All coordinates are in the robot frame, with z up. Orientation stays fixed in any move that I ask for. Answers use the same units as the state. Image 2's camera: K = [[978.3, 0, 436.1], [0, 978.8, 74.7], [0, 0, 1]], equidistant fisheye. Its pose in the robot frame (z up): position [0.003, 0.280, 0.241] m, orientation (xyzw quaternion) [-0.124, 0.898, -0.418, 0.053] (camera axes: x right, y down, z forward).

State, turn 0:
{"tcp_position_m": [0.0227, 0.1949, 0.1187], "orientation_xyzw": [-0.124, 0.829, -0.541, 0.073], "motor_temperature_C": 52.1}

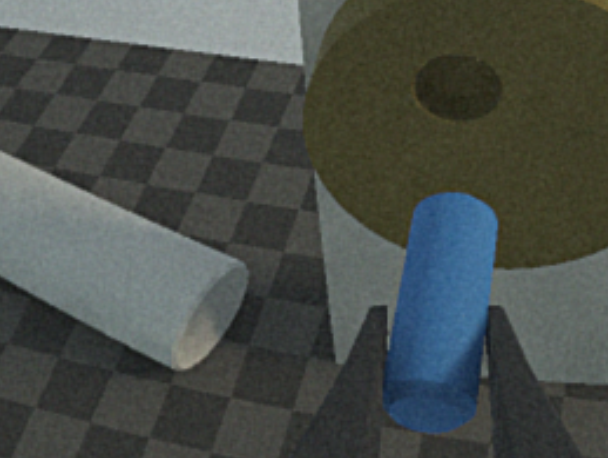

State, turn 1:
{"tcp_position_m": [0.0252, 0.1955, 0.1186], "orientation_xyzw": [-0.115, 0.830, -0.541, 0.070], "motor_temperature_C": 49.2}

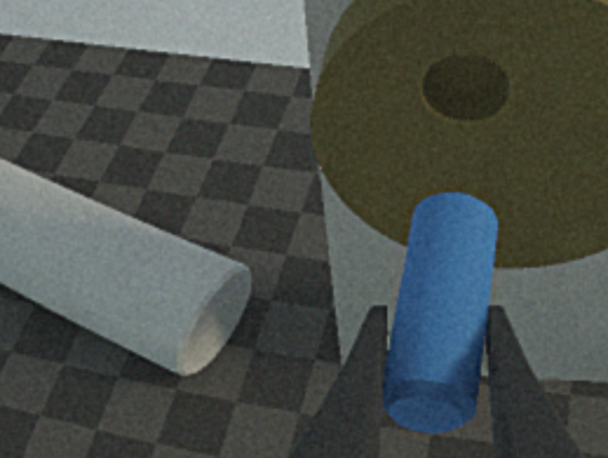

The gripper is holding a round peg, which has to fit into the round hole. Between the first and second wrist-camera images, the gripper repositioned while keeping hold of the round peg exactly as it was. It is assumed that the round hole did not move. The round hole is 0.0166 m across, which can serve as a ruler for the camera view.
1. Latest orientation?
[-0.115, 0.830, -0.541, 0.070]
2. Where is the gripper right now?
[0.0252, 0.1955, 0.1186]
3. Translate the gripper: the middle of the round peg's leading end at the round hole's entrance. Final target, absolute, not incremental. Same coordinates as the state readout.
[0.0315, 0.1643, 0.1177]
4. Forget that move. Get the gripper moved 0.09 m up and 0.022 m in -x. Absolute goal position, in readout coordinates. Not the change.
[0.0032, 0.1955, 0.2086]
